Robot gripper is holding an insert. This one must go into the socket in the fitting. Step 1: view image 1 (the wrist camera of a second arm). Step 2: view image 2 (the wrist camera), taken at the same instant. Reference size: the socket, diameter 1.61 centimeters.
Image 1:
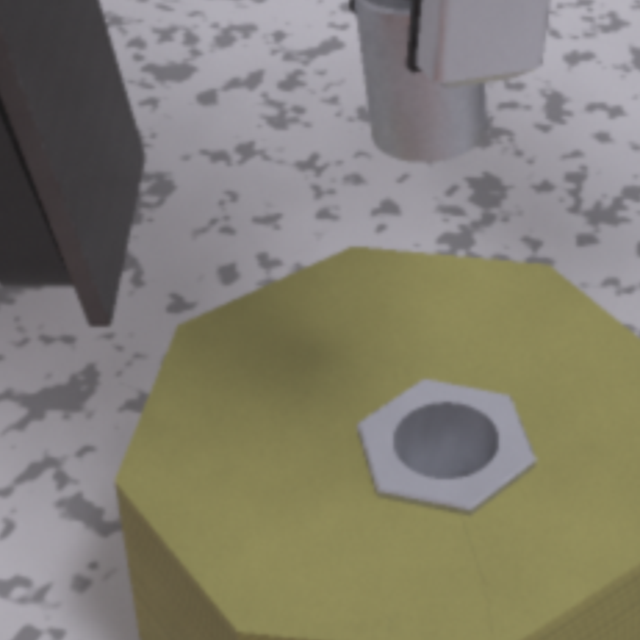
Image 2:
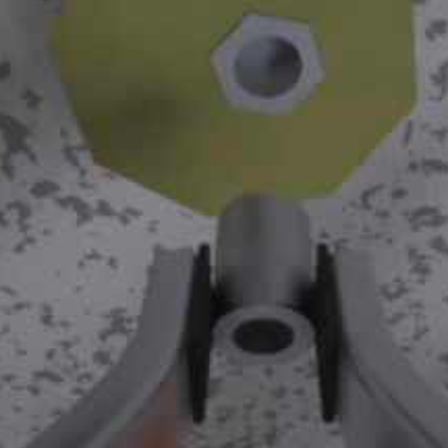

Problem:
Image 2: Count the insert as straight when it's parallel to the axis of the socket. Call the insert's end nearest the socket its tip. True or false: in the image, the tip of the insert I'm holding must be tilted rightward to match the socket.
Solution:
False

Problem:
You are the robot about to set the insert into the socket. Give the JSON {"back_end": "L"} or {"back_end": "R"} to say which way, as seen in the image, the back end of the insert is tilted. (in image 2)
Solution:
{"back_end": "L"}

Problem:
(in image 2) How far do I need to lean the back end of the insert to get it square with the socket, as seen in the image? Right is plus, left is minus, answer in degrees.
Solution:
4°

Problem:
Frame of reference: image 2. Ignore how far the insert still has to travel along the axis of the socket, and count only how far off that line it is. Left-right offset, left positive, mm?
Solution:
4.6 mm

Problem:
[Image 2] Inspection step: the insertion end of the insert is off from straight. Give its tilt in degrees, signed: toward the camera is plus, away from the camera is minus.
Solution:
4°
